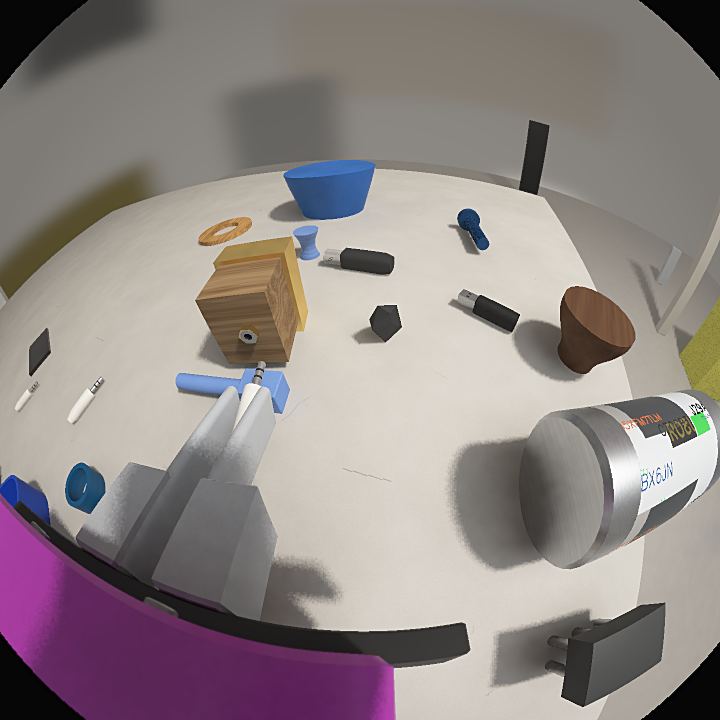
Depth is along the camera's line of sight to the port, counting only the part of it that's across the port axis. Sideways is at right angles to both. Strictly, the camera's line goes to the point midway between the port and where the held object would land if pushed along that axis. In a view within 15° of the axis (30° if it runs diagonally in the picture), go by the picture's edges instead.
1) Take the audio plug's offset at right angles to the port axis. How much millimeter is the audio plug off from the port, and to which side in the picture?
10 mm to the right
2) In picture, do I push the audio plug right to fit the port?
No
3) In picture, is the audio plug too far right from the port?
Yes
